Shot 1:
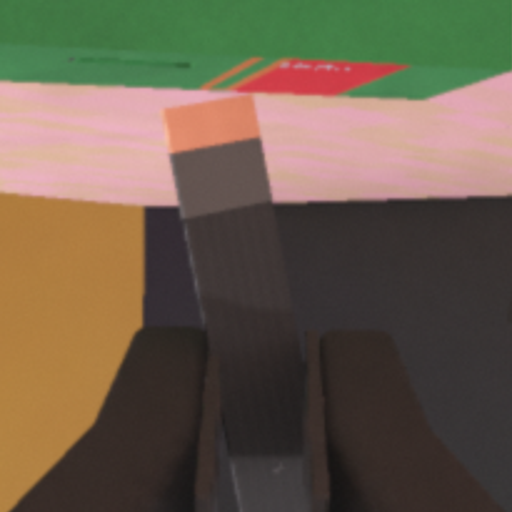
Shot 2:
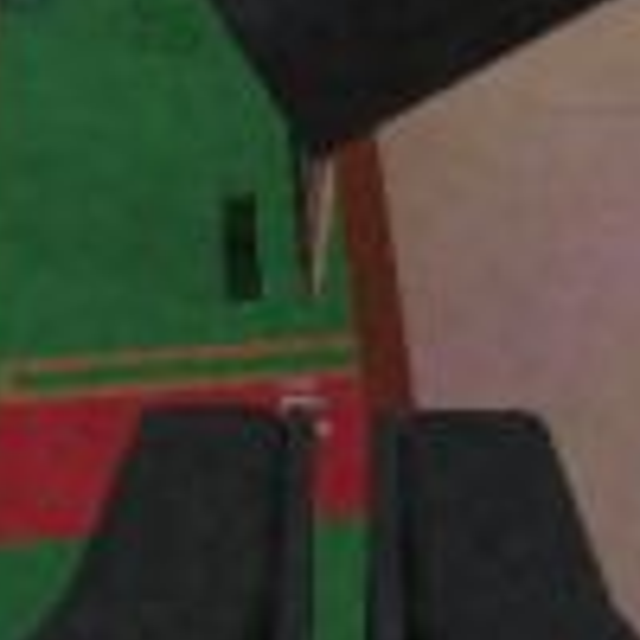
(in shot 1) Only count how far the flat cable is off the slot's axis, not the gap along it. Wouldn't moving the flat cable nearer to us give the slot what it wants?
No

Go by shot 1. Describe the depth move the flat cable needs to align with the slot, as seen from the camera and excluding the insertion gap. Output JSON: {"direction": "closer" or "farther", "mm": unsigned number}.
{"direction": "farther", "mm": 3.3}

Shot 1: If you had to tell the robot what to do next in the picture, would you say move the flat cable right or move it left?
I'd say move it left.

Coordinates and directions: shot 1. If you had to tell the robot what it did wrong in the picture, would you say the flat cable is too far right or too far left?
I'd say it's too far right.

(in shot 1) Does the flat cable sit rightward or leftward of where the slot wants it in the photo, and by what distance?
Rightward, 6.4 mm

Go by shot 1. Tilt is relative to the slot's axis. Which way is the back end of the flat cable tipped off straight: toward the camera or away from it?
The back end is tipped away from the camera.

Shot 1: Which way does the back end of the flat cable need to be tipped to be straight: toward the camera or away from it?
The back end needs to be tipped toward the camera.

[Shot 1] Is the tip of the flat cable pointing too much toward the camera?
Yes

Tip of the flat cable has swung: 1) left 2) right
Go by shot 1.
1

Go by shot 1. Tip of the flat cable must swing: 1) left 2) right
2

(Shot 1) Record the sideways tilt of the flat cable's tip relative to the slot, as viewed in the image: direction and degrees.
Left, 11.3°
